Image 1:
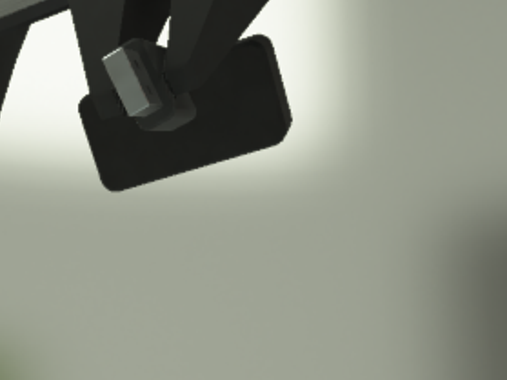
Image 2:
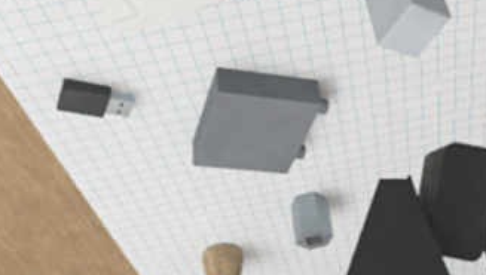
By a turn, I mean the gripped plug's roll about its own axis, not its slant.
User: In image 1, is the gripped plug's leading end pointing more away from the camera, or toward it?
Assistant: Toward

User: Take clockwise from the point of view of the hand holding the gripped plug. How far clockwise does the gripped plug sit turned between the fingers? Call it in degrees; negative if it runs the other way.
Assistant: 10.5
